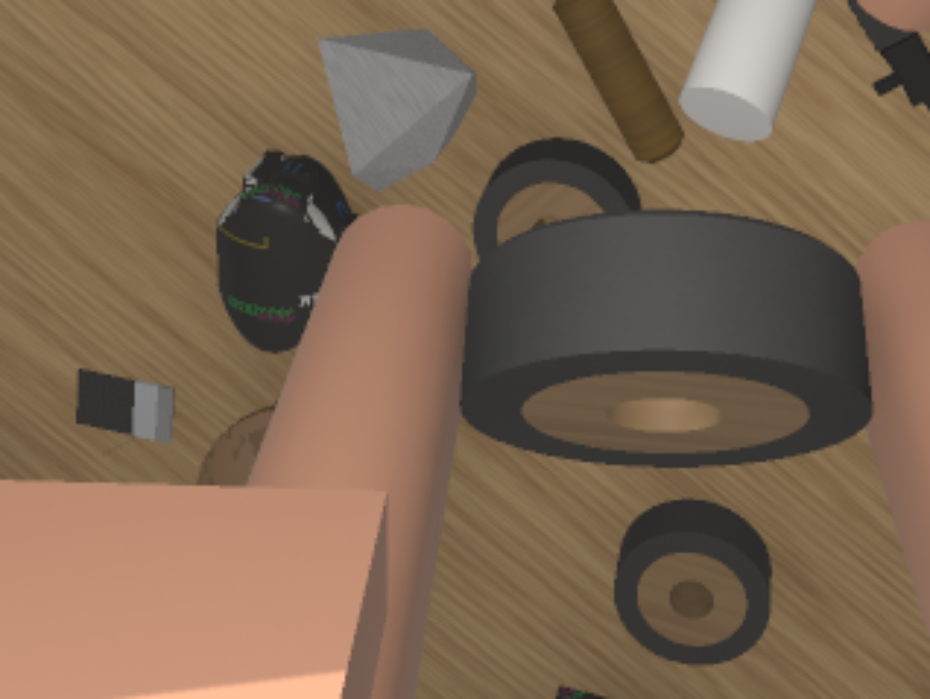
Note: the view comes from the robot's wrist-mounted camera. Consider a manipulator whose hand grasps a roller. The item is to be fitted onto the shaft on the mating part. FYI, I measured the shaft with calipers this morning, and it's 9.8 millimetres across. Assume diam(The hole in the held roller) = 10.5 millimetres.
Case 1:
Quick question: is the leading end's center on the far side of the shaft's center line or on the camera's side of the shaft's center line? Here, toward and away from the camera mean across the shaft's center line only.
Far side
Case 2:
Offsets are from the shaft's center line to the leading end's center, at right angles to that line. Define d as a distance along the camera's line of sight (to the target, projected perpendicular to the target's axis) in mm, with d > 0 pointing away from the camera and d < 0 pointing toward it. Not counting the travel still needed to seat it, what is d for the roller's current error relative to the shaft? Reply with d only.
1.5
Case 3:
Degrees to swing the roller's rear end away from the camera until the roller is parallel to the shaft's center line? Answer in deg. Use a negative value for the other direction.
+3
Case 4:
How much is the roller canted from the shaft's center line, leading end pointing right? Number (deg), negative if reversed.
-20
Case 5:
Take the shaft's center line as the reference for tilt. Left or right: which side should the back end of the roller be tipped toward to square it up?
Left
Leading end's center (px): (663, 284)
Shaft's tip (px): (724, 114)
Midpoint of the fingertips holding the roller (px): (660, 303)
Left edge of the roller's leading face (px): (470, 273)
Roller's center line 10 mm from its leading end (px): (664, 392)
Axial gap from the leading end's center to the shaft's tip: 18.1 mm
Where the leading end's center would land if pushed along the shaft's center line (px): (724, 121)
